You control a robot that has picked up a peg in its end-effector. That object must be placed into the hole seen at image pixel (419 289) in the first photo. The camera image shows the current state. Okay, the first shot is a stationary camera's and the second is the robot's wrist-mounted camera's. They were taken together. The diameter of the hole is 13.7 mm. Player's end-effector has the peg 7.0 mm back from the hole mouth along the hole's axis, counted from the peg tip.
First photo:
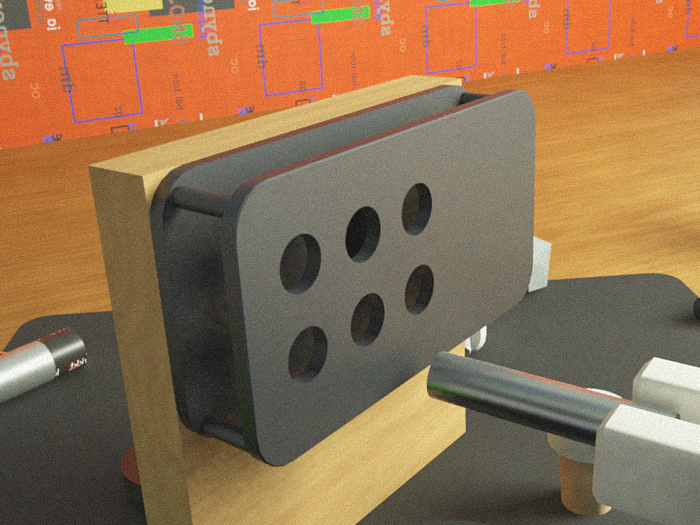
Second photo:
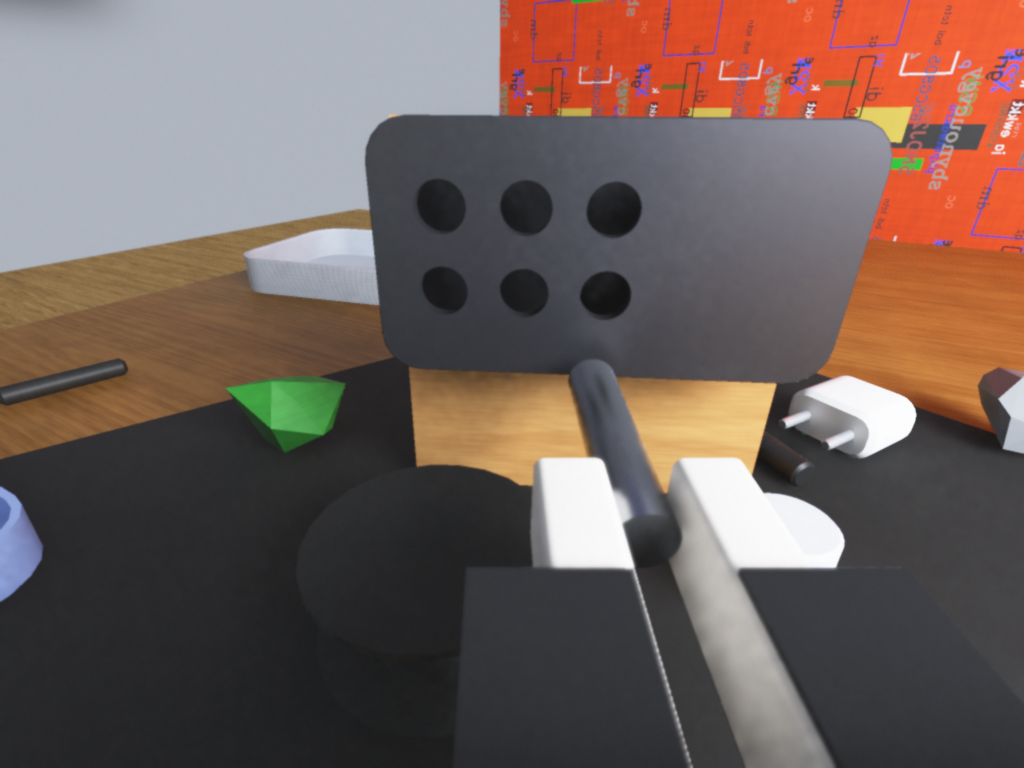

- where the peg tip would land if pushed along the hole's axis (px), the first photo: (416, 368)
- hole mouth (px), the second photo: (605, 296)
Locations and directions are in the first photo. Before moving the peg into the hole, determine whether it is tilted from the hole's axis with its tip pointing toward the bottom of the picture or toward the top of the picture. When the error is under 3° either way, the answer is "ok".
ok
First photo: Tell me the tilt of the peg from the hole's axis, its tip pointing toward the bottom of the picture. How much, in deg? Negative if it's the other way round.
1
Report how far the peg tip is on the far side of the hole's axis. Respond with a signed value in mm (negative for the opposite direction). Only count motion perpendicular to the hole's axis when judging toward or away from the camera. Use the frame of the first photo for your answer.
9
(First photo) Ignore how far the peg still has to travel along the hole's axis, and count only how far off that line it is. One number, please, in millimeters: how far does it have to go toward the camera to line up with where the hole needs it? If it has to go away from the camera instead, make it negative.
+9 mm
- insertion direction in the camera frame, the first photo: [-0.78, -0.18, 0.60]
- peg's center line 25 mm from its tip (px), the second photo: (607, 429)
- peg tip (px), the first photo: (438, 374)
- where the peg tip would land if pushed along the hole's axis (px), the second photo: (589, 369)
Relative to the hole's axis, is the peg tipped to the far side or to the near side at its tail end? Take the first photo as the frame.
far side
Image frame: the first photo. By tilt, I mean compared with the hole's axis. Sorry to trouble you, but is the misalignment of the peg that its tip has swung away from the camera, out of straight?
No
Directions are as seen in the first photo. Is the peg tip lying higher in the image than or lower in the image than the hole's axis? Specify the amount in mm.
20 mm lower
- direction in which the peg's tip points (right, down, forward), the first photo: [-0.83, -0.18, 0.52]
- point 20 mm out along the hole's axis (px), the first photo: (485, 306)
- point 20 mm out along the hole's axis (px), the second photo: (613, 321)
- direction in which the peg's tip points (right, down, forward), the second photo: [-0.01, -0.48, 0.88]
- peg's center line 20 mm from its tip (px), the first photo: (507, 394)
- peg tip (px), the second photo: (591, 380)
